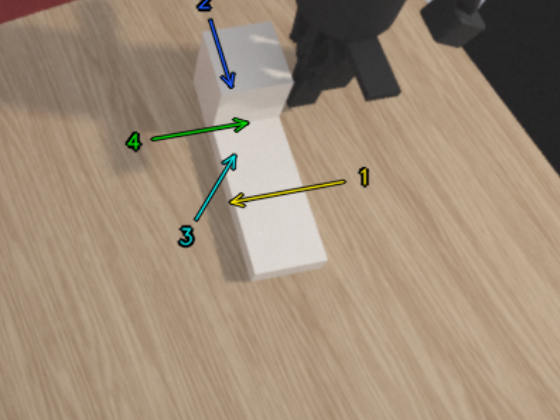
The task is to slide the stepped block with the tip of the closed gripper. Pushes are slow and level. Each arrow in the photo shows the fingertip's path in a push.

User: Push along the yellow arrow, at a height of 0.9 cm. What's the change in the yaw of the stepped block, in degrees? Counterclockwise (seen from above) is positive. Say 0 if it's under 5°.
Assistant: -38

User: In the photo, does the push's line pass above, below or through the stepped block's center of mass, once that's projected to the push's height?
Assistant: Below it

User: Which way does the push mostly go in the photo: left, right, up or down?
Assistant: left

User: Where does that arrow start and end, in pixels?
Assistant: From (343, 181) to (231, 202)
